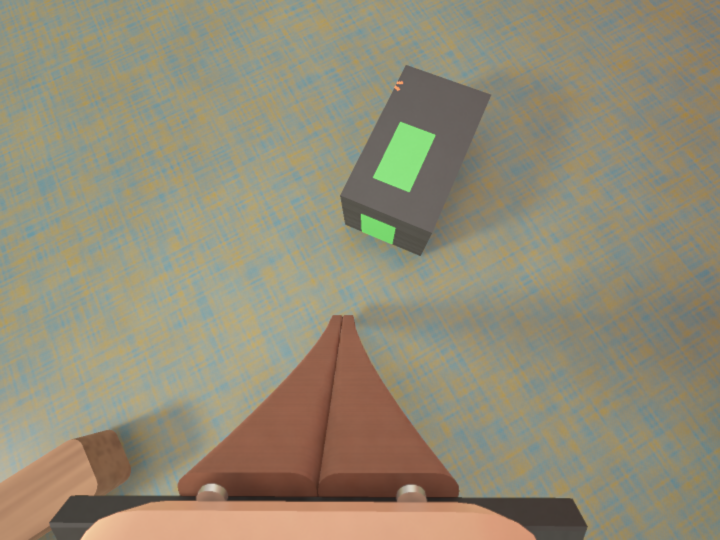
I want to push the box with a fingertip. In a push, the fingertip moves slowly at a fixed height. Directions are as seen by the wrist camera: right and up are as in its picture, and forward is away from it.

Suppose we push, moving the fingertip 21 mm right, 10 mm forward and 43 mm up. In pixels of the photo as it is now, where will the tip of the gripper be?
(393, 216)

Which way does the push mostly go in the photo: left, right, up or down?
up

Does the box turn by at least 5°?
No.

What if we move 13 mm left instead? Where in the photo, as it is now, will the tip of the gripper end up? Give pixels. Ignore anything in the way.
(311, 321)

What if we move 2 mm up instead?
(343, 317)

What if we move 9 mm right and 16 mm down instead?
(367, 362)

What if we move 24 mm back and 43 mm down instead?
(339, 462)

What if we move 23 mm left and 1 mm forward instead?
(286, 321)
